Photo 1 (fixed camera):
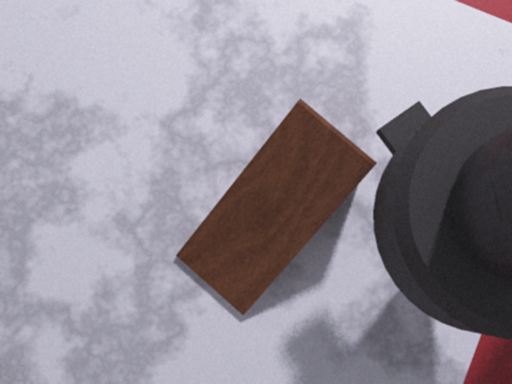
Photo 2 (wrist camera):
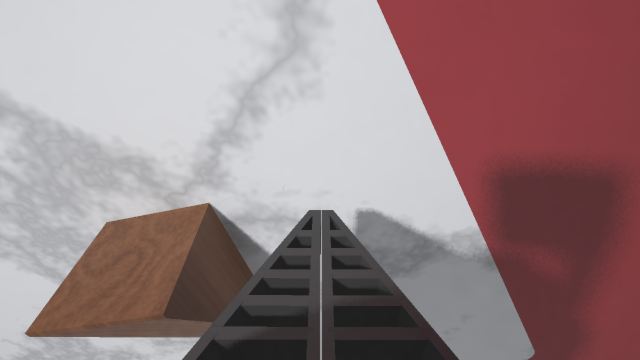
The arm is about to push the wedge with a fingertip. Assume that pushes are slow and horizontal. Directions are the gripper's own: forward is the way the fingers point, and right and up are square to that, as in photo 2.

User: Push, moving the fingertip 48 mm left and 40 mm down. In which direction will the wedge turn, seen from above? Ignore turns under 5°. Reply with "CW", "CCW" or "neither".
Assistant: neither

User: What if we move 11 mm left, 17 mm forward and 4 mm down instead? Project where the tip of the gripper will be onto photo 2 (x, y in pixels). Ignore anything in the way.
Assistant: [290, 201]

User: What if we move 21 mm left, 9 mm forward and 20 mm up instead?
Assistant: [248, 158]

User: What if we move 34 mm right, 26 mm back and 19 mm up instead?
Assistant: [486, 257]

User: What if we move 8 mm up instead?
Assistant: [321, 209]

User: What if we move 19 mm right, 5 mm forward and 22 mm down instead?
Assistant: [372, 259]
